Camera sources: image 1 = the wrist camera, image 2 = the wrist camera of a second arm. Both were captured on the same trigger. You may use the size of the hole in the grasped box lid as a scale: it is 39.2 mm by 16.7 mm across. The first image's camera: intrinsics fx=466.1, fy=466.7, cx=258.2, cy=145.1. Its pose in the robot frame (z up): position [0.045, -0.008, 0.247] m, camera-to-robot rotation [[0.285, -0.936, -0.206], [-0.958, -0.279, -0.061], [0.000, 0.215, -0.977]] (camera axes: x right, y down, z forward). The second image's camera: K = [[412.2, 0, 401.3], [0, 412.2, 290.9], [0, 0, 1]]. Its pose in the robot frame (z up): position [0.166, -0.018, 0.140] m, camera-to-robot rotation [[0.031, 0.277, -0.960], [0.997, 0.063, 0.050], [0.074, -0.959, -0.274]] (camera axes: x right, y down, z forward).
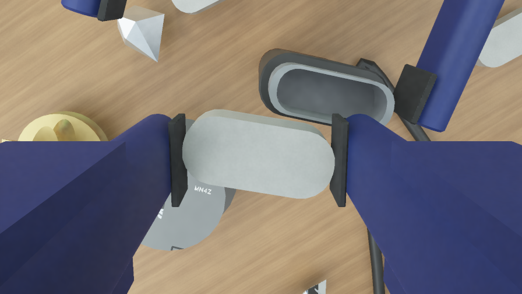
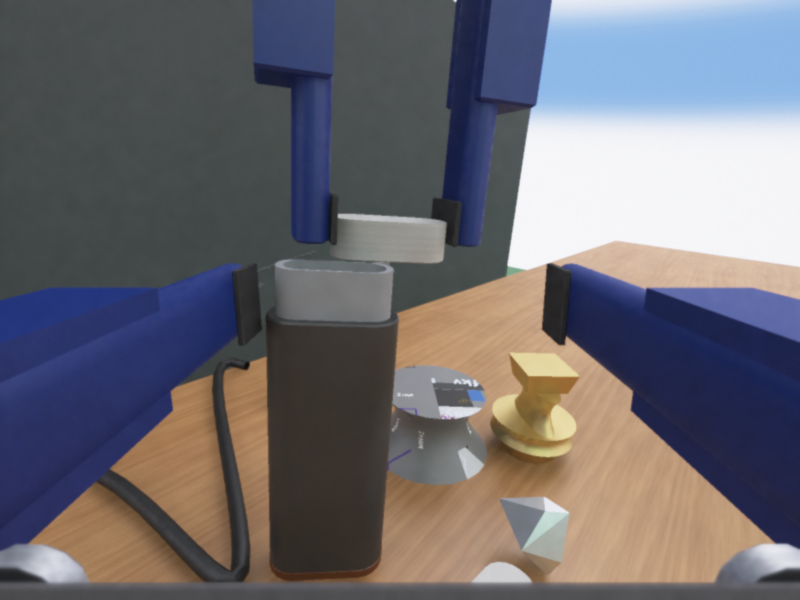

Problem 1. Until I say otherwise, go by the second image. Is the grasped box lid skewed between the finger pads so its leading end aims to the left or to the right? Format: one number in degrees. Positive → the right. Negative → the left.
0

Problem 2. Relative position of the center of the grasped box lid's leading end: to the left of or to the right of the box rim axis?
right

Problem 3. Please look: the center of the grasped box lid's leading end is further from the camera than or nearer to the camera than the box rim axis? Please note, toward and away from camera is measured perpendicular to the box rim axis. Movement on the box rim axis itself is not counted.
further

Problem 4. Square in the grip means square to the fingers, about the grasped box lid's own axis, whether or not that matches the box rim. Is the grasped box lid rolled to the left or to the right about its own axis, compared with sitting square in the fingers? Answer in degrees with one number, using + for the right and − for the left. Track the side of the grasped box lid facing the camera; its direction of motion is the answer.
-10

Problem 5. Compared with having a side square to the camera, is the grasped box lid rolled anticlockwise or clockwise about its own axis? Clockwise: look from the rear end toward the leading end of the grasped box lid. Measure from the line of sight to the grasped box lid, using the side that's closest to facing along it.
anticlockwise

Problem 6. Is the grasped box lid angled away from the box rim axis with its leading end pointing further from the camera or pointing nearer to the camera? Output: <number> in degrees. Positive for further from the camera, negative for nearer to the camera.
0

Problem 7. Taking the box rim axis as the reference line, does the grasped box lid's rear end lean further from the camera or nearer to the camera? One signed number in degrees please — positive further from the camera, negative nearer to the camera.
0

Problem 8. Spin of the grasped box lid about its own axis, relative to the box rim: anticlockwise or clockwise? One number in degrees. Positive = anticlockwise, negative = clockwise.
3

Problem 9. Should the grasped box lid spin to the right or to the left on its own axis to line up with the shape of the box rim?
left
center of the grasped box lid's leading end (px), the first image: [258, 147]
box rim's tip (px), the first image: [332, 98]
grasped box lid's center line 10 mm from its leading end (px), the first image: [258, 155]
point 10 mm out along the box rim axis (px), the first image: [337, 102]
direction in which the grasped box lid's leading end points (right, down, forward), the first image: [0.00, -0.22, 0.98]
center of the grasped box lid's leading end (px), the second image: [387, 256]
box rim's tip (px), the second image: [335, 266]
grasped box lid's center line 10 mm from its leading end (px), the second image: [388, 229]
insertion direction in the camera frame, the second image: [-0.07, 0.96, 0.27]
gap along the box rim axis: 0 mm
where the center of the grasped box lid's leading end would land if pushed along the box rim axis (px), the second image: [387, 257]
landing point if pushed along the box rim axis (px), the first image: [258, 146]
